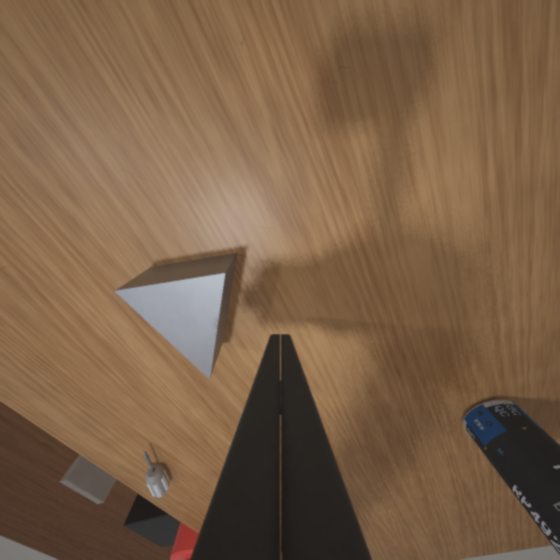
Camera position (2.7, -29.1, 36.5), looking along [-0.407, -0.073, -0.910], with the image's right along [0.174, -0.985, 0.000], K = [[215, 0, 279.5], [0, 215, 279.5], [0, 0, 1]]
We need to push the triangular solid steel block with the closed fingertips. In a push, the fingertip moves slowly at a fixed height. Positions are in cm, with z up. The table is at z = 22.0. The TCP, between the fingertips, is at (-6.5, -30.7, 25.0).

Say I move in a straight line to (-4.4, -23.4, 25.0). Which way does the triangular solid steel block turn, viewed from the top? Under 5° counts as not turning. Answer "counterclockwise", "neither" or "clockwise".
counterclockwise
